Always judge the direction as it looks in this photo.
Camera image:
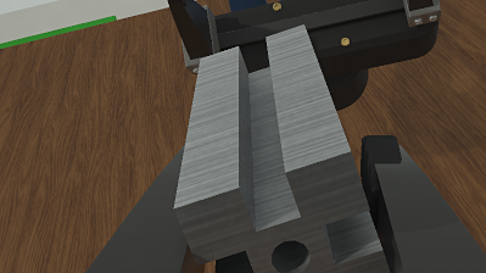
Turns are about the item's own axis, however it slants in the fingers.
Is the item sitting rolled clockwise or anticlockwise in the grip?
Anticlockwise
